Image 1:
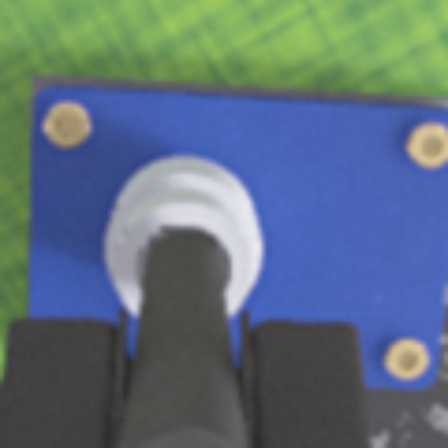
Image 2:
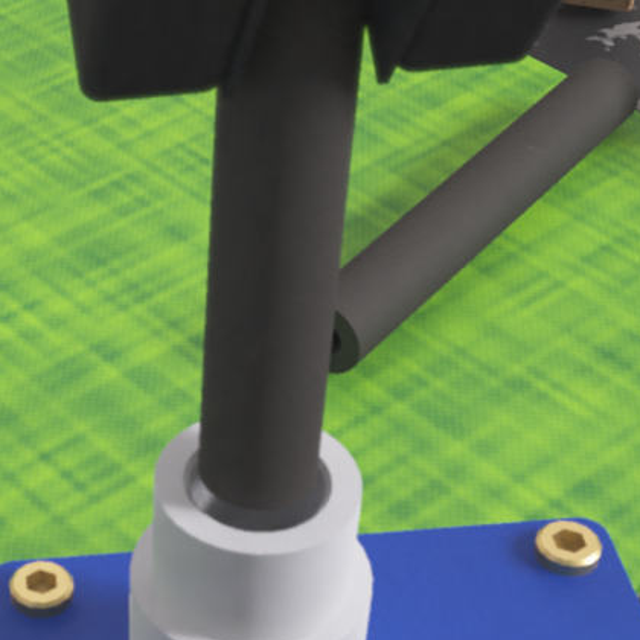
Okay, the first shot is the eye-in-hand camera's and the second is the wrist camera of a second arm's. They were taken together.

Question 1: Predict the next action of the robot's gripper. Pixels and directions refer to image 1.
It's lined up and straight, so guide it straight in.
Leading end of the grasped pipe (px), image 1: (183, 269)
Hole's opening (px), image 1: (183, 269)
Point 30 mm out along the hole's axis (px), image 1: (182, 330)
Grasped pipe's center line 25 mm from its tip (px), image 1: (183, 318)
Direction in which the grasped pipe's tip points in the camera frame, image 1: [-0.02, -0.30, 0.95]
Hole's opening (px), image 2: (257, 480)
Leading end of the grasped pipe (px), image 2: (257, 468)
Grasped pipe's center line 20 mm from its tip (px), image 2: (271, 291)
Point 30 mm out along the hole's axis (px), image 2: (277, 205)
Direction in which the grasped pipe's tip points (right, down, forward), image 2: [0.04, 0.75, 0.65]
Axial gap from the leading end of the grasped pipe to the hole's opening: 1.2 mm
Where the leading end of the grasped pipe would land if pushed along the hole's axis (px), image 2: (256, 478)
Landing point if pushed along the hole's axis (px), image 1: (183, 267)
